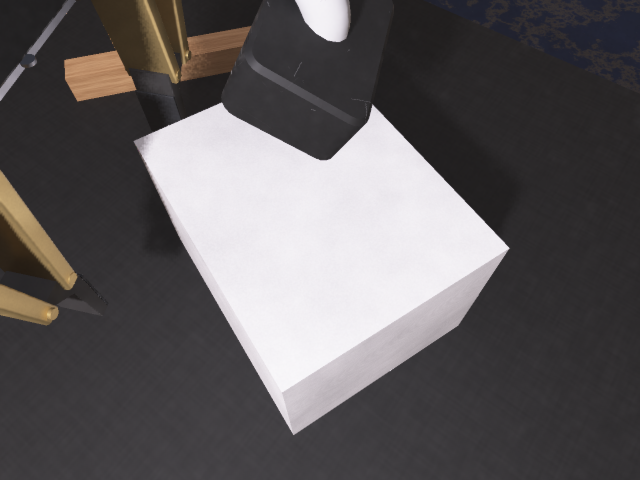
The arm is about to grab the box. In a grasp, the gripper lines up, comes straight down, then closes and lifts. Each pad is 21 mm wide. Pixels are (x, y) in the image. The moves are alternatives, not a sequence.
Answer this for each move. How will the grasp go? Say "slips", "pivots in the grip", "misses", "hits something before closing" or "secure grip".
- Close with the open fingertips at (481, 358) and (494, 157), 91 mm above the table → slips
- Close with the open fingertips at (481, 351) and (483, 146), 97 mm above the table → misses
